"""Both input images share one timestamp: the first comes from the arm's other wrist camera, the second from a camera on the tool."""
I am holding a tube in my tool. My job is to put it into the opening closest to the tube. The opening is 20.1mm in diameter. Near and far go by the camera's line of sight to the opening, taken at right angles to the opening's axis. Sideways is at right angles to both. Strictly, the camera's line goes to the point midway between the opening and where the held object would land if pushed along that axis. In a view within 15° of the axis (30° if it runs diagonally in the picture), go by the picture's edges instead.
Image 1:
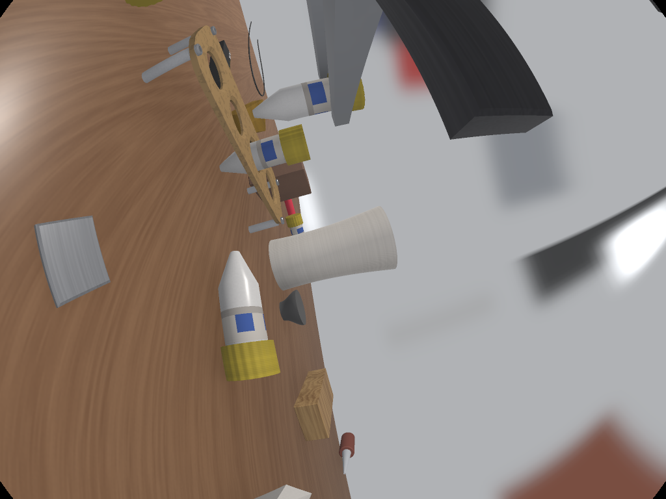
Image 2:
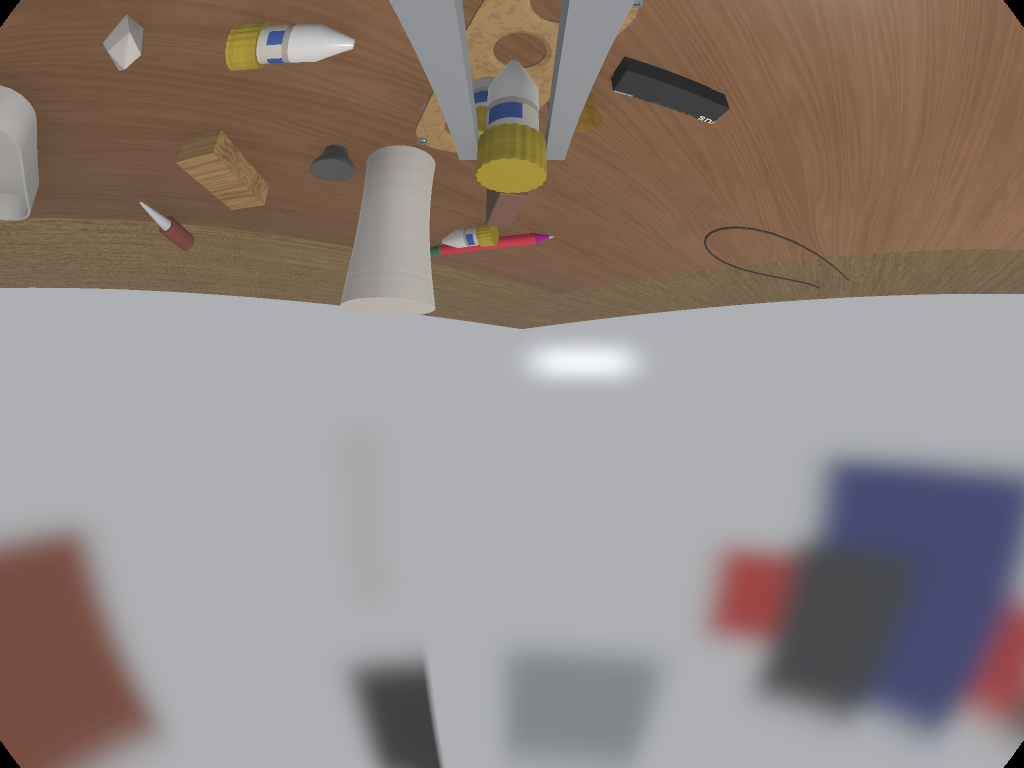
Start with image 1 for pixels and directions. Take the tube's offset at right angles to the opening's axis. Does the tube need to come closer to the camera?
No.
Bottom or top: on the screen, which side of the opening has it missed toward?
bottom
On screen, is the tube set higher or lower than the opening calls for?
lower
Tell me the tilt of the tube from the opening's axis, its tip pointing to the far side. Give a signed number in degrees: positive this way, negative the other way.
1
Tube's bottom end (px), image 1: (253, 113)
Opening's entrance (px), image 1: (238, 117)
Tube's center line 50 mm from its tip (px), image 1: (353, 90)
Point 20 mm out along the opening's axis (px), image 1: (276, 104)
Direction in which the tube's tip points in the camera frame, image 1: [-0.97, 0.24, 0.01]
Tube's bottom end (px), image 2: (514, 64)
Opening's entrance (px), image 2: (519, 53)
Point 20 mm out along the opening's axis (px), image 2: (519, 87)
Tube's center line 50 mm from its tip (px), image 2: (511, 169)
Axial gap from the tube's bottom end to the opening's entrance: 8 mm
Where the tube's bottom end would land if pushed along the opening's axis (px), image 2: (514, 51)
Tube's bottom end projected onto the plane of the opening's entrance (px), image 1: (238, 119)
